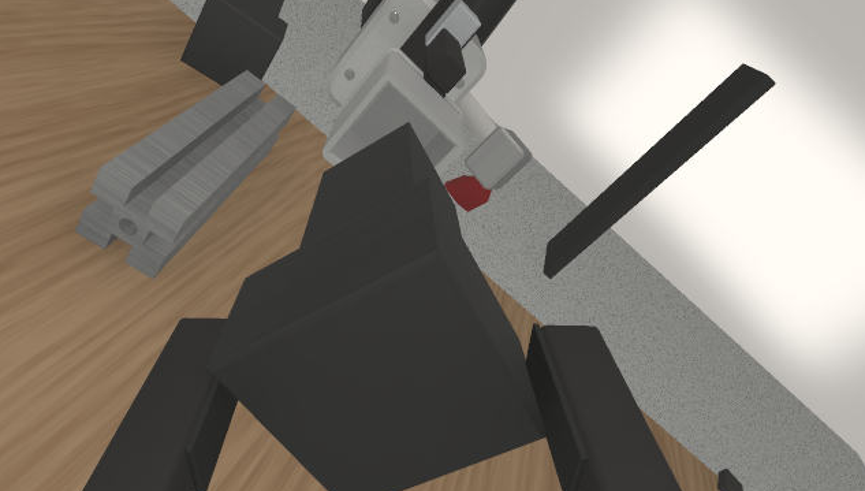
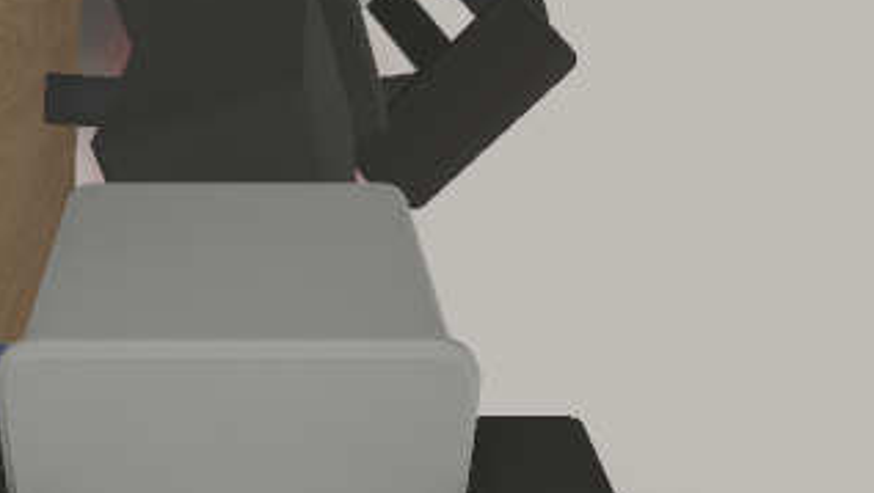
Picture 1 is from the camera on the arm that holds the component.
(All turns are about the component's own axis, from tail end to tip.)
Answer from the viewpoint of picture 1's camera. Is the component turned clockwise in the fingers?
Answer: no

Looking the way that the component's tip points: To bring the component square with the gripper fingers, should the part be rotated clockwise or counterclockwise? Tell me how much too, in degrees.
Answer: clockwise, 31.4°
